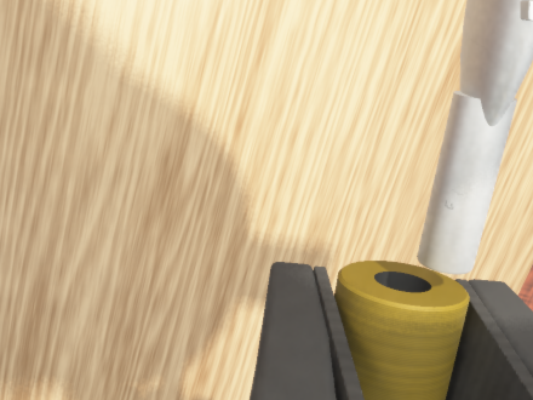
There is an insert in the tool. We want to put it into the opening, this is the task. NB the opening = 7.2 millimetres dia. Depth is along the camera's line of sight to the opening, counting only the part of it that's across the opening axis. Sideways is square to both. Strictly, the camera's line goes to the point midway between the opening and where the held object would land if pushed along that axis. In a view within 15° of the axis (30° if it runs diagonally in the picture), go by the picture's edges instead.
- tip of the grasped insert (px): (444, 263)
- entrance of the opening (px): (402, 281)
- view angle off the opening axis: 71 deg
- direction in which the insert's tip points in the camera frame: [-0.07, 0.92, 0.39]
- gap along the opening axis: 3.6 mm
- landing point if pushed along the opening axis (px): (438, 290)
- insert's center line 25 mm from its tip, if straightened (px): (491, 51)
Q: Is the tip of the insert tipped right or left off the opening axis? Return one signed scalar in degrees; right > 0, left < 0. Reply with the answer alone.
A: -1
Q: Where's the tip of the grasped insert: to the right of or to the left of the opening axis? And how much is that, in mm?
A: right, 4.4 mm
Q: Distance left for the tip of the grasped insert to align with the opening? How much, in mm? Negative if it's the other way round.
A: 4.4
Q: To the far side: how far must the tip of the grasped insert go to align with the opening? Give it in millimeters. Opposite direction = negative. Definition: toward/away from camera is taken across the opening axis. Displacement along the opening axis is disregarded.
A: 0.7
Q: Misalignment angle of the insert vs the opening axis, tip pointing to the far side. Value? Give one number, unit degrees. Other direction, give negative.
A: 3
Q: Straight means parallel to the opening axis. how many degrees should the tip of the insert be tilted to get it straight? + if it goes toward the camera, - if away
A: +3°
